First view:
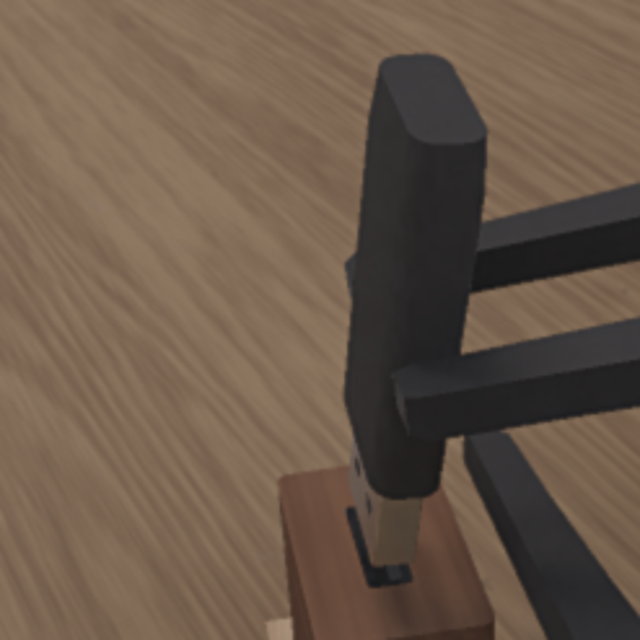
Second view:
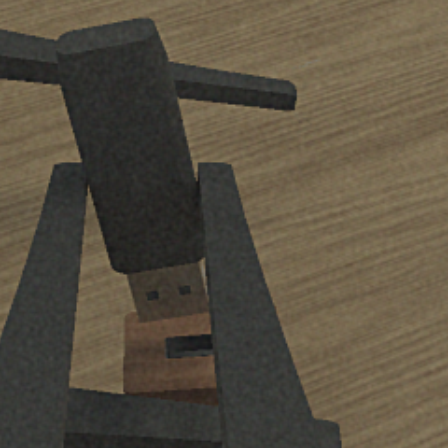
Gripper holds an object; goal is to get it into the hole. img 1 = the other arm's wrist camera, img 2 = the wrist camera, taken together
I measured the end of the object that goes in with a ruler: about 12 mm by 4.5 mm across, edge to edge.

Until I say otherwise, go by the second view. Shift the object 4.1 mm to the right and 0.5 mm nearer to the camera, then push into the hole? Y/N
No. Tilt the object's rear end 7° to the right and 5° further from the camera, pivoting on its tip. Then make that move, and guide it straight in.
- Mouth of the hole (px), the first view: (378, 543)
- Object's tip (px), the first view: (380, 520)
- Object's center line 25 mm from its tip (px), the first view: (400, 346)
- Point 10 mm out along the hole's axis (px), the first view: (374, 475)
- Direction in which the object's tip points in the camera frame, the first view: [0.02, 0.83, 0.55]
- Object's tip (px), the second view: (174, 308)
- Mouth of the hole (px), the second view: (202, 345)
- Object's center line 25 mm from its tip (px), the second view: (144, 190)
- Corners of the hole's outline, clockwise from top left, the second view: (164, 337), (239, 331), (241, 353), (165, 359)
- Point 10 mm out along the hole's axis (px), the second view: (198, 296)
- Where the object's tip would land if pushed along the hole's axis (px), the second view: (178, 345)
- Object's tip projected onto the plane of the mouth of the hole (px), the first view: (382, 571)
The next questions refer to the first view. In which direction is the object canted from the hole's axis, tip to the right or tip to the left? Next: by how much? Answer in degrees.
7° left
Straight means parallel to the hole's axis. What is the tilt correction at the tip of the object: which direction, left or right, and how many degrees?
Right, 7°
